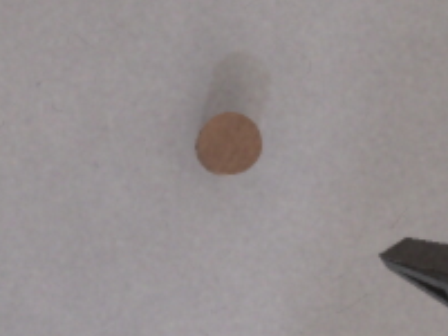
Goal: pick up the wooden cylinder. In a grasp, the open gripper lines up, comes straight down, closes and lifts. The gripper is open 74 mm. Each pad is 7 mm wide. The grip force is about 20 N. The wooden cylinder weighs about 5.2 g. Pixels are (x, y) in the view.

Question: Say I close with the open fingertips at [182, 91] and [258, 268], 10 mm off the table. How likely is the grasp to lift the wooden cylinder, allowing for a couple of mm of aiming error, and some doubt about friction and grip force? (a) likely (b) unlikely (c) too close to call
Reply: c
